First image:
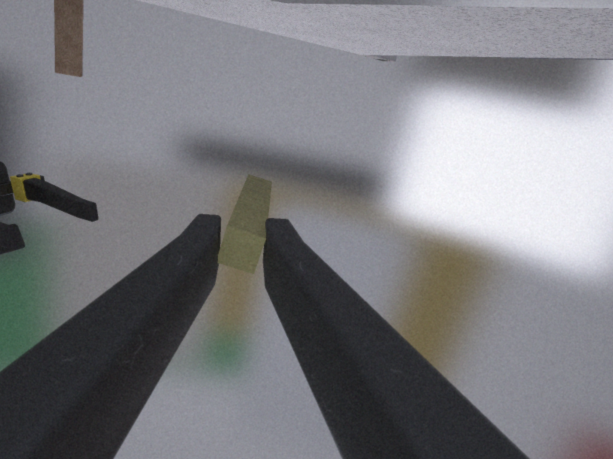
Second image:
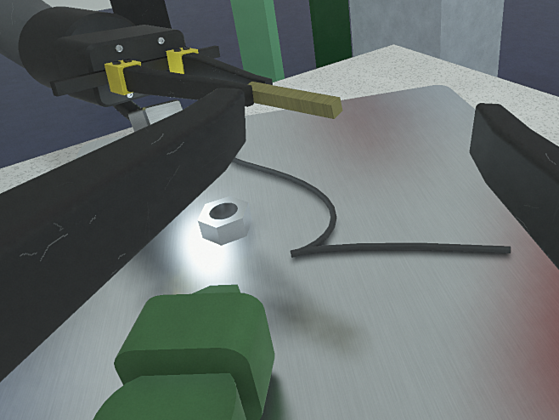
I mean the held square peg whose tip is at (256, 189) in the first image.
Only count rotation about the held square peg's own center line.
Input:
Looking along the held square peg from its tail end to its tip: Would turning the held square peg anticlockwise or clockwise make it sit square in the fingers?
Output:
anticlockwise

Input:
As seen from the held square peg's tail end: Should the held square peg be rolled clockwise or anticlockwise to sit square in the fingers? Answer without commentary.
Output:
anticlockwise
